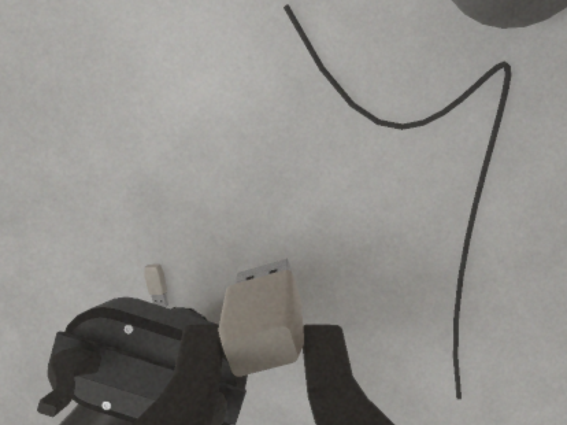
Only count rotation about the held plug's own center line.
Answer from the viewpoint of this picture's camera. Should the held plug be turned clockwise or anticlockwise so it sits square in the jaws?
clockwise
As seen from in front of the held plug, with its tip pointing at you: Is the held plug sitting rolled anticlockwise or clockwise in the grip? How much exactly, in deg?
clockwise, 17 degrees
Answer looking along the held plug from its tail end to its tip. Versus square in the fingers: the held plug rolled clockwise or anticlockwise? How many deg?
anticlockwise, 17 degrees
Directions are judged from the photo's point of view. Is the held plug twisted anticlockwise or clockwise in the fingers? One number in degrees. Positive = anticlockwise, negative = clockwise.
17
